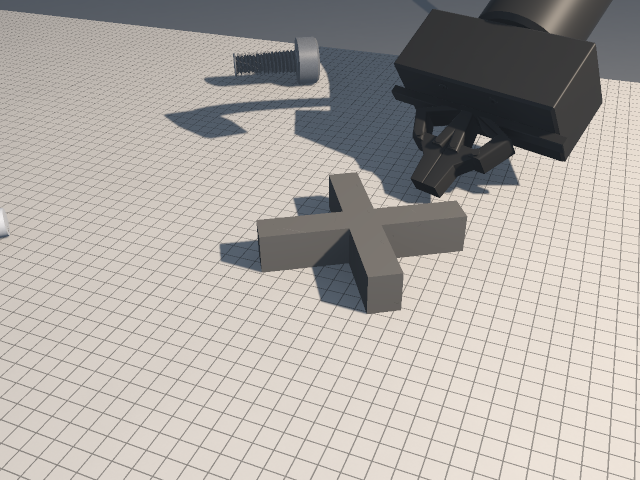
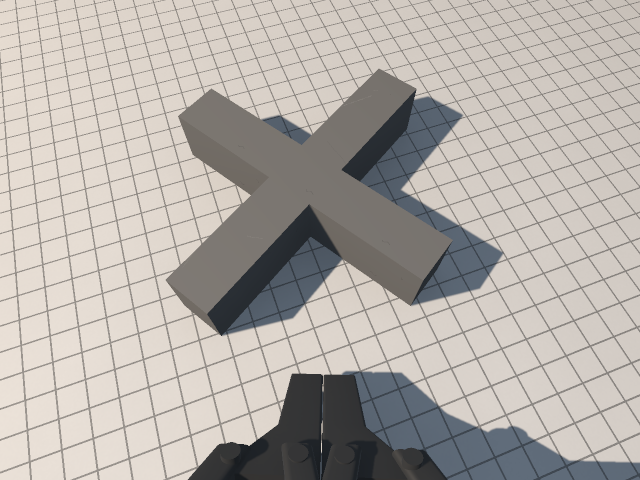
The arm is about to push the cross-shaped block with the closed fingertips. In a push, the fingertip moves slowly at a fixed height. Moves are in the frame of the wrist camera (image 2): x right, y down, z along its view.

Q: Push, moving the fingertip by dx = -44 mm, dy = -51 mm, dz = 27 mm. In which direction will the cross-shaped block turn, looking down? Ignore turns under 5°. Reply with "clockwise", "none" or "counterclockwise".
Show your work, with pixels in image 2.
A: The push goes from (322, 390) to (193, 215).
In image 2, it goes mostly up.
The center of mass is at (306, 192).
The push's line passes left of the center of mass.
Pushing up, left of the center of mass, turns it clockwise.
Answer: clockwise

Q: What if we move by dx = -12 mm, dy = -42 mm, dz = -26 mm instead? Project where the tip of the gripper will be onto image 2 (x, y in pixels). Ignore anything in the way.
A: (268, 242)
